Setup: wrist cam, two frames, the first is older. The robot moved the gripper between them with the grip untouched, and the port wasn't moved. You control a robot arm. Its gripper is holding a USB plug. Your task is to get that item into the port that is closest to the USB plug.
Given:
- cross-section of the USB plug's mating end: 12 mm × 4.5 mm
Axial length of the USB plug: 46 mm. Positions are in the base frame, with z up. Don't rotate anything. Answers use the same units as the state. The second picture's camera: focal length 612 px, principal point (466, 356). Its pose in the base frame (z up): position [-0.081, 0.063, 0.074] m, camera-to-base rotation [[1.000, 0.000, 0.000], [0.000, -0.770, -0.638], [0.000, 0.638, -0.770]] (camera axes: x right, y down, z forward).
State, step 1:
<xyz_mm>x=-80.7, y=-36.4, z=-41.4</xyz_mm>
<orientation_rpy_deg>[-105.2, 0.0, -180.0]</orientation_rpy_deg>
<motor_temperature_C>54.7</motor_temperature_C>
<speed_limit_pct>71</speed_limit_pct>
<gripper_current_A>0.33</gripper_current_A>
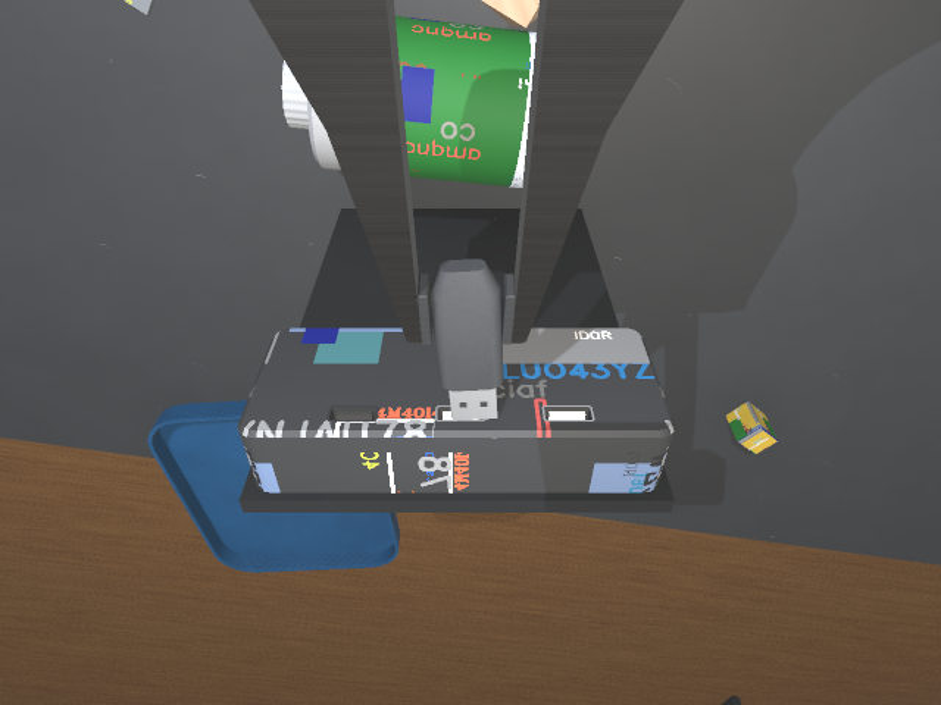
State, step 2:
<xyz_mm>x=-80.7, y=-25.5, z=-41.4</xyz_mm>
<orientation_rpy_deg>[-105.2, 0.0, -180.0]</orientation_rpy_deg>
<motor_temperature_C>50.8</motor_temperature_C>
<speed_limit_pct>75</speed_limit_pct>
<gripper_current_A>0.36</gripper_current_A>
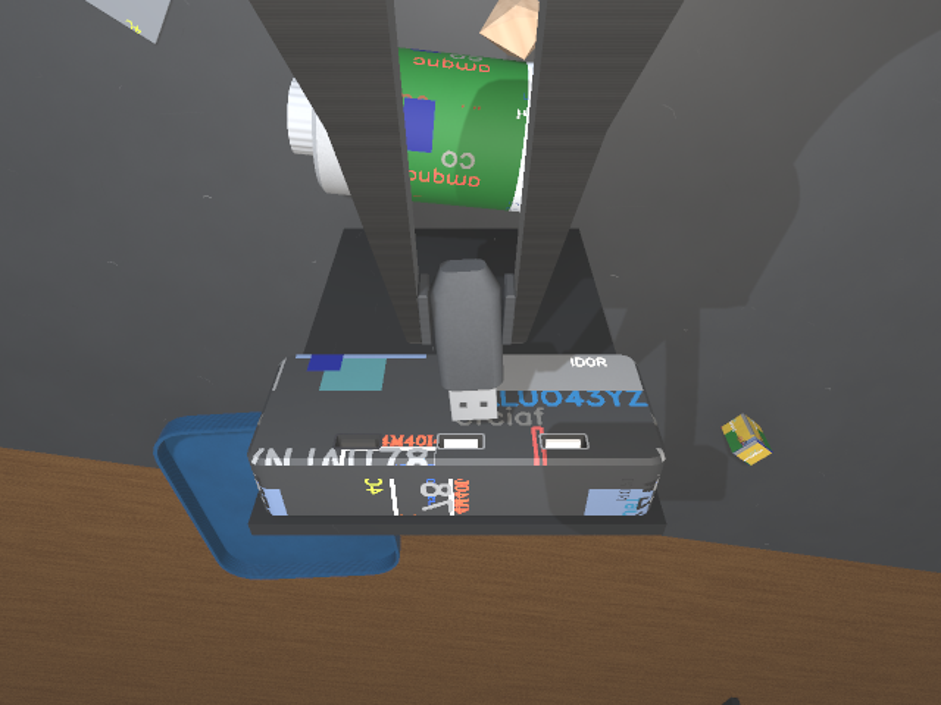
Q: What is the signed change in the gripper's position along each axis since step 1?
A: x=0.0, y=10.9, z=0.0

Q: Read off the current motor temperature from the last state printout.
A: 50.8 C

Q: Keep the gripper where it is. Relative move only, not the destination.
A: x=0.0, y=0.0, z=0.0
